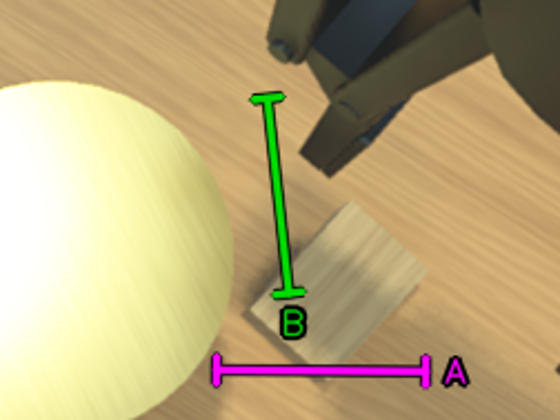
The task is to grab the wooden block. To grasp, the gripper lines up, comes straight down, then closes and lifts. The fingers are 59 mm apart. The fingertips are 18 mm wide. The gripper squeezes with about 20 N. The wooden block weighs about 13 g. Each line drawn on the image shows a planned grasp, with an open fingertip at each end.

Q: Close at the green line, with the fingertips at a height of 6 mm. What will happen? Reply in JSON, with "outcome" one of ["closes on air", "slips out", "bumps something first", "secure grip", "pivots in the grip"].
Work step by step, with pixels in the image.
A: Open fingertips: [267, 98] and [288, 293]
Way in: a finger hits the wooden block at [326, 287].
Answer: {"outcome": "bumps something first"}
